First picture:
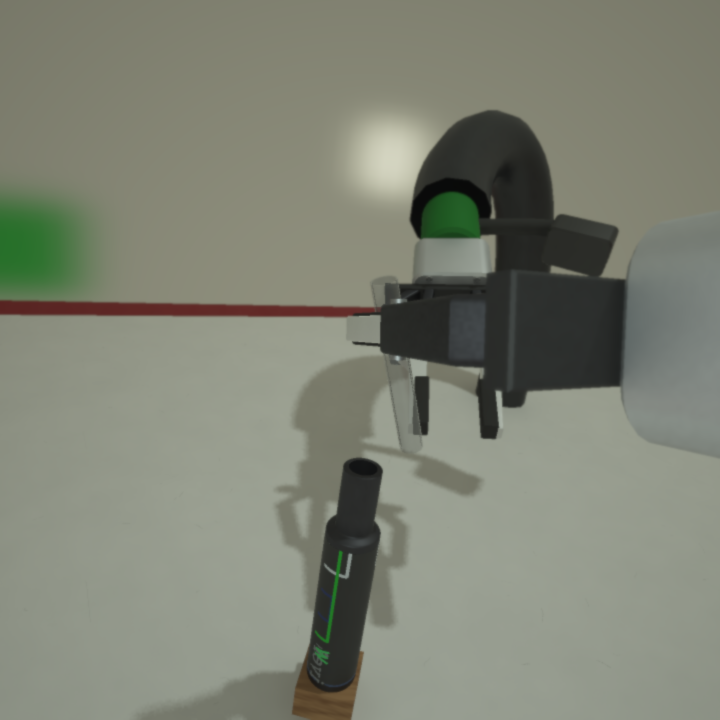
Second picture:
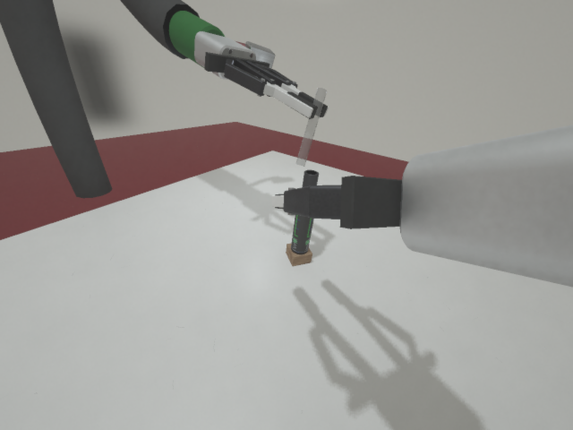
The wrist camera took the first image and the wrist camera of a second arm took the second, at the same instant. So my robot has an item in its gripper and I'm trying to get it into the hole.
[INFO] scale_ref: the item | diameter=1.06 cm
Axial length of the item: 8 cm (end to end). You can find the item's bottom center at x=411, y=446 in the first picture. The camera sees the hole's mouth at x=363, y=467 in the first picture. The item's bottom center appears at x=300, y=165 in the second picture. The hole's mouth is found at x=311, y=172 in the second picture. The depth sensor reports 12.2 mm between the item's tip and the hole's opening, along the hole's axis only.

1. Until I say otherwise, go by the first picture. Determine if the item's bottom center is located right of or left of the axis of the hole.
right
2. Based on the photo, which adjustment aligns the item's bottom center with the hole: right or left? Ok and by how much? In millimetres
19.8 mm left
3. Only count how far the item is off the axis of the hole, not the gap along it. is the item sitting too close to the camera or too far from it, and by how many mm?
too far from the camera, 5.9 mm
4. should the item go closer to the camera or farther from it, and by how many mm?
closer to the camera, 5.9 mm
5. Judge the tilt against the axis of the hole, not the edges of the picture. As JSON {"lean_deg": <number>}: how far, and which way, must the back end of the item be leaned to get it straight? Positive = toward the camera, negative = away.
{"lean_deg": -12}
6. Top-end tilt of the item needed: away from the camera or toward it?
The top end needs tilting 12° away from the camera.
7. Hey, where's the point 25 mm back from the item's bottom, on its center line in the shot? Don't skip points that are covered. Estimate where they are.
x=403, y=400
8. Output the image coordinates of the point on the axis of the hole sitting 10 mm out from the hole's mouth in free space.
x=366, y=448
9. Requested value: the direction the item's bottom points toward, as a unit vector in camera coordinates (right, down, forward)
[0.18, 0.87, 0.46]
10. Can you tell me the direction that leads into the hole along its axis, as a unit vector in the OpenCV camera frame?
[-0.14, 0.94, 0.32]
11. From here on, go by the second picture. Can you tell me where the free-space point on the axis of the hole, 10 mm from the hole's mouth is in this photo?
x=312, y=164
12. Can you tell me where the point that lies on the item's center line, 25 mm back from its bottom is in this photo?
x=306, y=143
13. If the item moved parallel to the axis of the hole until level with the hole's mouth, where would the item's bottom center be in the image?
x=298, y=175
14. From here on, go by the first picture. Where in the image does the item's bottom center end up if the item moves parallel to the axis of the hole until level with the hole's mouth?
x=406, y=469
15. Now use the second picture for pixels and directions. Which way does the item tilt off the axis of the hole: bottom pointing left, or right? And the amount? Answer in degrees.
9° left
